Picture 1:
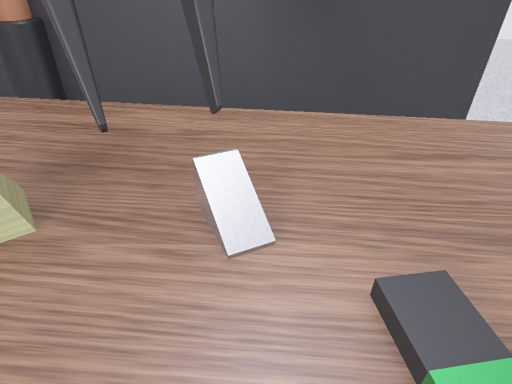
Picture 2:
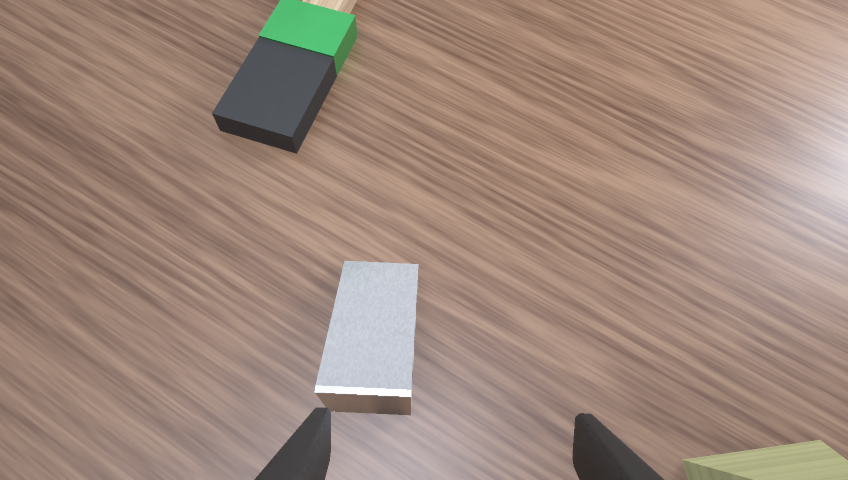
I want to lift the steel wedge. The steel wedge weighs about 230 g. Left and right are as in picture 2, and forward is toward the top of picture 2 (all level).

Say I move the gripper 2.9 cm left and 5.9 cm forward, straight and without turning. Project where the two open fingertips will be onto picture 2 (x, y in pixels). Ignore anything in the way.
(247, 227) and (455, 232)

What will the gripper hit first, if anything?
Nothing

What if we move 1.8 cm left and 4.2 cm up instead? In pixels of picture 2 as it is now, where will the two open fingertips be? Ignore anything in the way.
(208, 401) and (536, 408)

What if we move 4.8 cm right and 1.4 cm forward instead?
(513, 378) and (744, 383)

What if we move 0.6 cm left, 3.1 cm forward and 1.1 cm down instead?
(323, 328) and (533, 333)
